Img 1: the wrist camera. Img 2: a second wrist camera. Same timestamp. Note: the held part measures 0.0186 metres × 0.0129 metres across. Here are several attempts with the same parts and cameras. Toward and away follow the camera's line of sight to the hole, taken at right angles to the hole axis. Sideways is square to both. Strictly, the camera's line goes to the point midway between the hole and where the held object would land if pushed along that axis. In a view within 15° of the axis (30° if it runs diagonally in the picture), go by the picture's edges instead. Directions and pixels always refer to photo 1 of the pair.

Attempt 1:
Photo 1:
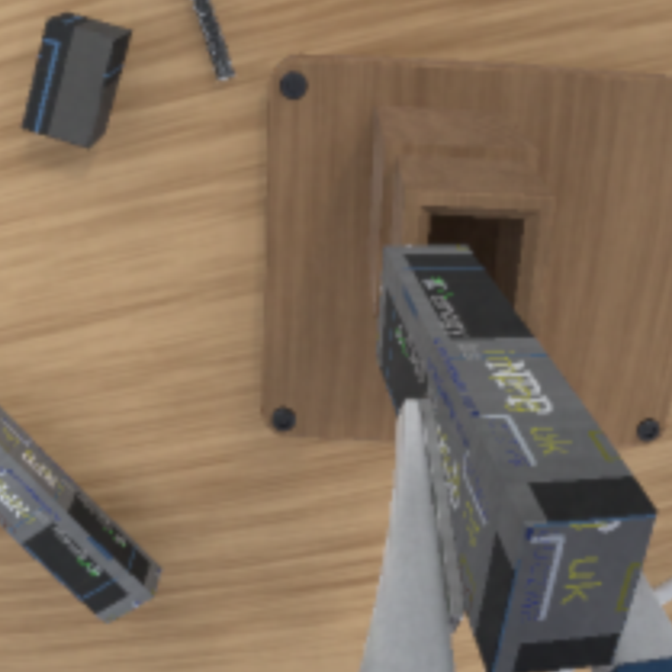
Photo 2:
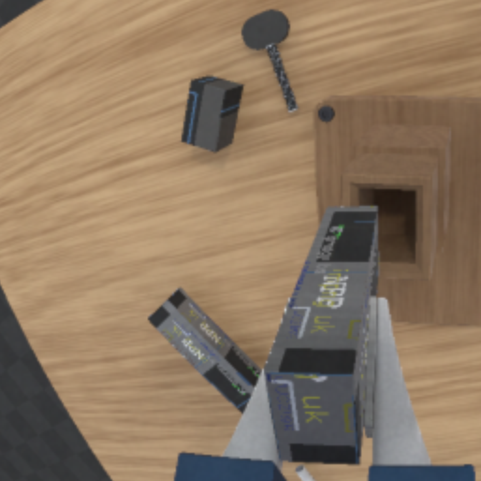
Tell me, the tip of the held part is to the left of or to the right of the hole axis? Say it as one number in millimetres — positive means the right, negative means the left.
-8.8

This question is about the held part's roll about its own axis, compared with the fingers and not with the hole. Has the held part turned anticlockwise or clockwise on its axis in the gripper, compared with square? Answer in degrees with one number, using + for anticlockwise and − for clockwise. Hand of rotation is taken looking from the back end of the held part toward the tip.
0
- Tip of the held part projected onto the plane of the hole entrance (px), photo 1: (419, 297)

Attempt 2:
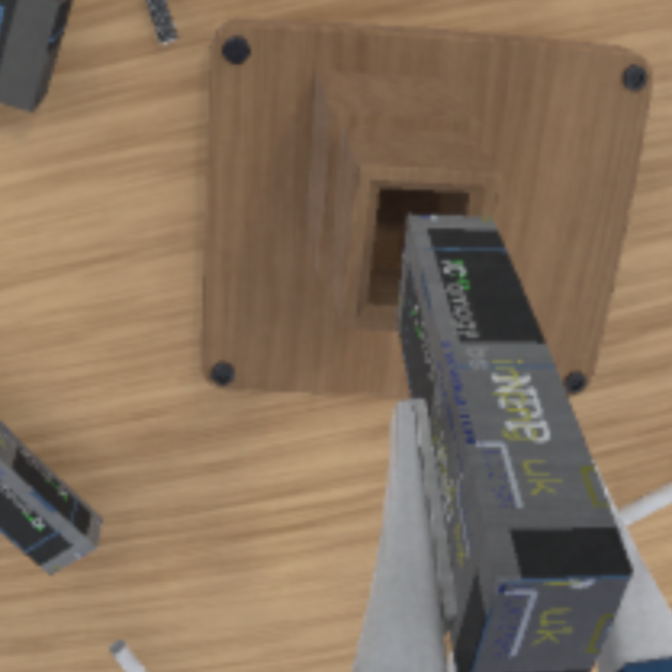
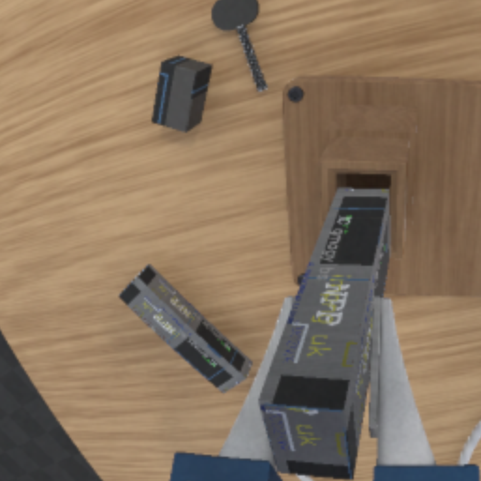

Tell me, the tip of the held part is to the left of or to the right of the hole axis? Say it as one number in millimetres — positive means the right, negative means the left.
2.4

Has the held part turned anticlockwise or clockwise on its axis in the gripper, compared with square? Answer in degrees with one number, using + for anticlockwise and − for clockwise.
0

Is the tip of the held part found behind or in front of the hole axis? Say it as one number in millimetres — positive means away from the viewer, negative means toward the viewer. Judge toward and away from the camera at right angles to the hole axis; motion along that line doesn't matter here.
-0.8

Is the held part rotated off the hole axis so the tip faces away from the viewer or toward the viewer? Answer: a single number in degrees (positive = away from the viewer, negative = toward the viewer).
-3
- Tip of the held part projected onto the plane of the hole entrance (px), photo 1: (431, 244)
